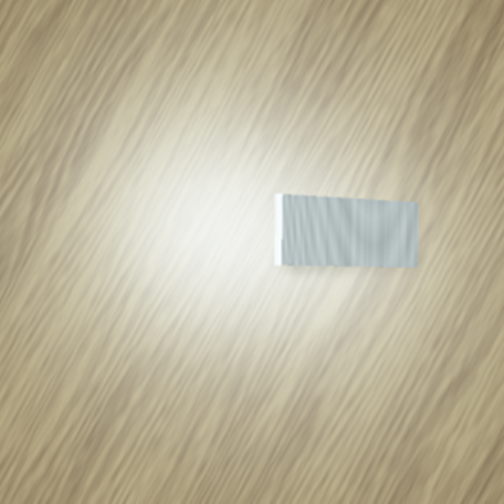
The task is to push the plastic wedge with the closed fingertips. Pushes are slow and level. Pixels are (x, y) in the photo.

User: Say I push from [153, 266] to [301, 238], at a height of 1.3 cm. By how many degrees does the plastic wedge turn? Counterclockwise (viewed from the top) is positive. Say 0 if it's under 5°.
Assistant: 0
